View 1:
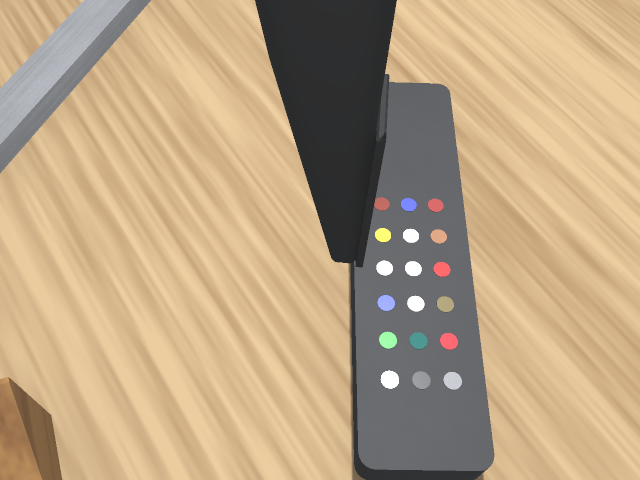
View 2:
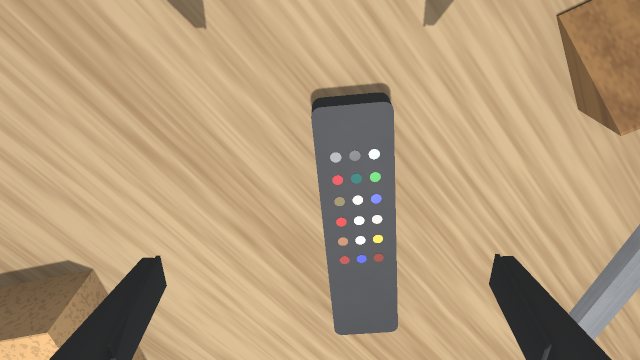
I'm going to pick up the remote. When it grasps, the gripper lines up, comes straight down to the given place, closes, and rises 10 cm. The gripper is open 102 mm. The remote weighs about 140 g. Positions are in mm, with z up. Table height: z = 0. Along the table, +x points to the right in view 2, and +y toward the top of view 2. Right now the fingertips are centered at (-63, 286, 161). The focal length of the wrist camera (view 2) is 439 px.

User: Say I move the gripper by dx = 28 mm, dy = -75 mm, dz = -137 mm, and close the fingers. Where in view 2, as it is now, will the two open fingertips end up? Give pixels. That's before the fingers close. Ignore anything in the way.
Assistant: (290, 228) and (443, 227)

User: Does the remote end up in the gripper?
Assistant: No

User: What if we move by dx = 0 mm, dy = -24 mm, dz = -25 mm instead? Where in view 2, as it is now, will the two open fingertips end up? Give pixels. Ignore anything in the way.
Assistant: (195, 277) and (458, 276)

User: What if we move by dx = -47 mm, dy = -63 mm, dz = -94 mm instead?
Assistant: (152, 251) and (331, 251)

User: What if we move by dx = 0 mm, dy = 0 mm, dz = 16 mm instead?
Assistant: (144, 308) and (511, 307)

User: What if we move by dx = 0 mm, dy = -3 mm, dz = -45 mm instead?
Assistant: (201, 203) and (452, 202)

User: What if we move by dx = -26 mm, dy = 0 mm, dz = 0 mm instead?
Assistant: (82, 269) and (408, 268)

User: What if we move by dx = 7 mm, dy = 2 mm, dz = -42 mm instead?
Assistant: (216, 197) and (475, 195)

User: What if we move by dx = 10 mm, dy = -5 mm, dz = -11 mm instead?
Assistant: (206, 259) and (507, 258)
